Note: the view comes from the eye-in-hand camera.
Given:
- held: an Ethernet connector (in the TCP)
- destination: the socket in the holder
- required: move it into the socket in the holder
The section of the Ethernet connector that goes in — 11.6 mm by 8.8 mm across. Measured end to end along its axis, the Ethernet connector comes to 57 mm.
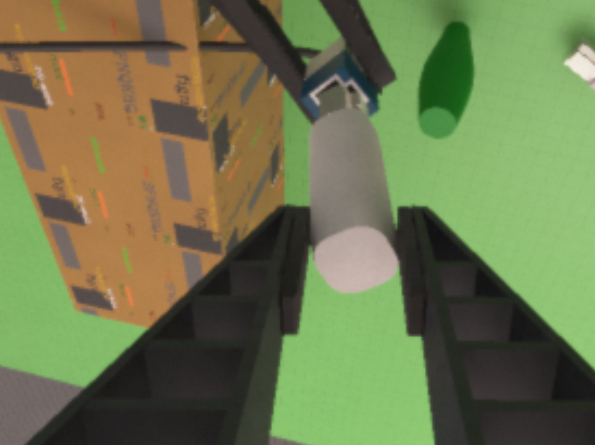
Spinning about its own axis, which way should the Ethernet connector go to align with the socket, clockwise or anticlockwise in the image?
It should go anticlockwise.
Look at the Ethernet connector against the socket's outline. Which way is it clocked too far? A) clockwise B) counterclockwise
A
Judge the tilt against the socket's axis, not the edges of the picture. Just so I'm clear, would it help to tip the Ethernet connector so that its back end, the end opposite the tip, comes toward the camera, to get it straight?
Yes
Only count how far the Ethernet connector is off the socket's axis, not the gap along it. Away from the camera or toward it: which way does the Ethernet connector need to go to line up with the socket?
away
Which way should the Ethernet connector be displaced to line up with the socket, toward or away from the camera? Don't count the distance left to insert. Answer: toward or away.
away
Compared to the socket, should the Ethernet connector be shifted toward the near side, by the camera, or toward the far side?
Toward the far side, 2 mm.
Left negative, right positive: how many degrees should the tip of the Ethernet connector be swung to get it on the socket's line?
3.0°
